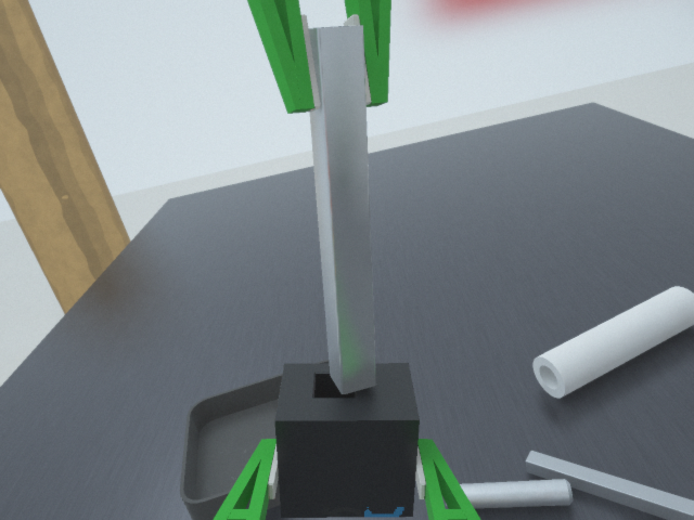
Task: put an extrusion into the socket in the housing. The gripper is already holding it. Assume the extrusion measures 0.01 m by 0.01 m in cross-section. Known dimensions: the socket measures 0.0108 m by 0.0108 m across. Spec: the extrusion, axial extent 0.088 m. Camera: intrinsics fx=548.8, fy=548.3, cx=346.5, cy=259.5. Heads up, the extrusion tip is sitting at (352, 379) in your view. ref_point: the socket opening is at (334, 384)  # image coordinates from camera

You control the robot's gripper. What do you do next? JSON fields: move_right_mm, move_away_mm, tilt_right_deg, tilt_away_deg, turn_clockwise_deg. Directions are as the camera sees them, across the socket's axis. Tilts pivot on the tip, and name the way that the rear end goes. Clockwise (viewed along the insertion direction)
{"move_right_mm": -4.9, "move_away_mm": -0.1, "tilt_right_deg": 3, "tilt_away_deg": 0, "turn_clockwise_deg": 21}
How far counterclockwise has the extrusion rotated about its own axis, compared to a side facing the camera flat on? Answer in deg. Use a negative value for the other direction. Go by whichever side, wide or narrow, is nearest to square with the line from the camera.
+20
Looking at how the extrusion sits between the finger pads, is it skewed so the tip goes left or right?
Right
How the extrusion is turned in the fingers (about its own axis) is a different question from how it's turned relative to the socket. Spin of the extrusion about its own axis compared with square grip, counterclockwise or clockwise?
Clockwise
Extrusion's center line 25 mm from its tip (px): (348, 297)
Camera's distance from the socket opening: 15.2 cm
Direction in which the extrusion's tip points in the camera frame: [0.05, 0.91, 0.40]
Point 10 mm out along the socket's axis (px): (334, 353)
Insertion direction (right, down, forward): [0.00, 0.91, 0.41]
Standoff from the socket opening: 1 mm
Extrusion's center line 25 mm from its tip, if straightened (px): (353, 297)
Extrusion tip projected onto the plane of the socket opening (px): (352, 384)
